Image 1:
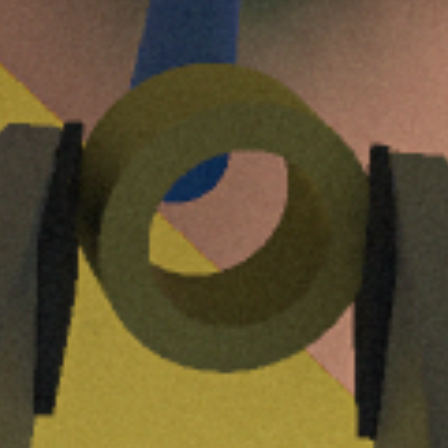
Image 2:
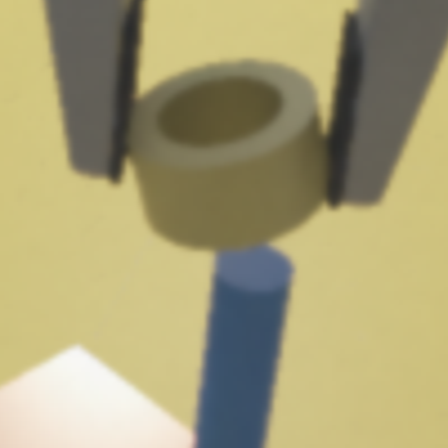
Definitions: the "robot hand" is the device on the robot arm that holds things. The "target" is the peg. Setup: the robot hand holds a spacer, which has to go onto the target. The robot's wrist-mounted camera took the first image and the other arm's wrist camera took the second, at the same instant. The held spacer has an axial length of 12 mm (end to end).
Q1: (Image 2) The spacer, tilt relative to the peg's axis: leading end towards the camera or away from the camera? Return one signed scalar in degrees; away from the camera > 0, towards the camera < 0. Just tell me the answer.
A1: 2
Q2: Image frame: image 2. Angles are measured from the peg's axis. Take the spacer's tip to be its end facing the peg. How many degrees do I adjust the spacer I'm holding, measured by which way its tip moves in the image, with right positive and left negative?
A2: -16°
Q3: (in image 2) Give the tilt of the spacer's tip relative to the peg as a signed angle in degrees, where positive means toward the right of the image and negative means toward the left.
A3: +16°
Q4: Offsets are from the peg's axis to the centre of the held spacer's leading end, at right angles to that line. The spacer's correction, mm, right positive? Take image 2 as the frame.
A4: 3.2 mm
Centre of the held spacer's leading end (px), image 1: (203, 192)
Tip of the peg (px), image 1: (173, 150)
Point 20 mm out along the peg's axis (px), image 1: (161, 225)
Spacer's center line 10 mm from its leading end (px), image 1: (232, 230)
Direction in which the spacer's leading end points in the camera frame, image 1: [-0.29, -0.30, 0.91]
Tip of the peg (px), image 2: (254, 265)
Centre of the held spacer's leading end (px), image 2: (237, 194)
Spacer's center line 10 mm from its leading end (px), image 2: (223, 127)
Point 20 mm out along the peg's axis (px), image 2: (272, 133)
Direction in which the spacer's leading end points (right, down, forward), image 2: [0.16, 0.85, 0.51]
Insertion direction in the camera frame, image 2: [-0.12, 0.86, 0.50]
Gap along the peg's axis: 10.6 mm
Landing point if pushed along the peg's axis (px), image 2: (229, 262)
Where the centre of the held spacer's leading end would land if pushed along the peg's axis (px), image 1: (207, 154)
